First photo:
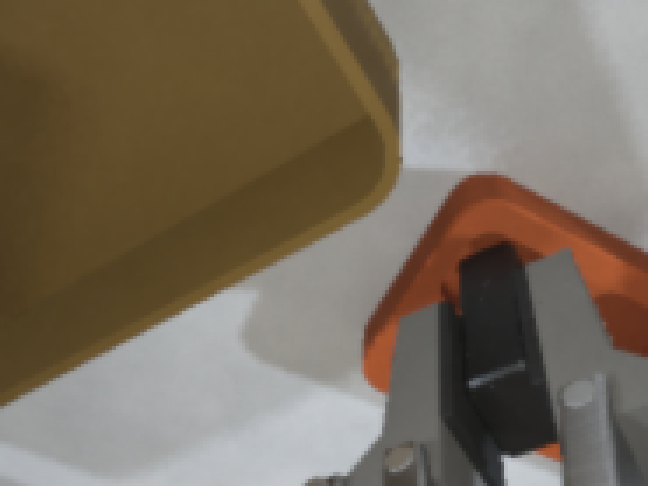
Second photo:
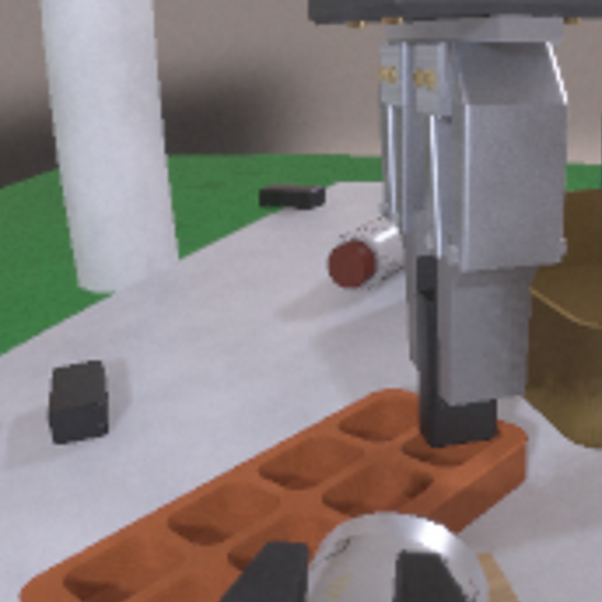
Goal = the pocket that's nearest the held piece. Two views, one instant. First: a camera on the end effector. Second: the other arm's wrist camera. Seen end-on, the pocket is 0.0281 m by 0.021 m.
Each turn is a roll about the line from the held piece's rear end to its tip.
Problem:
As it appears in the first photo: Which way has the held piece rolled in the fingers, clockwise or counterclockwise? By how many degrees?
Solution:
0°

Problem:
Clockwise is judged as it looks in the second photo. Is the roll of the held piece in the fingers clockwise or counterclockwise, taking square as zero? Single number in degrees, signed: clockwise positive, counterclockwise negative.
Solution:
0

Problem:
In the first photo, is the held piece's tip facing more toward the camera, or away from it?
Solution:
away
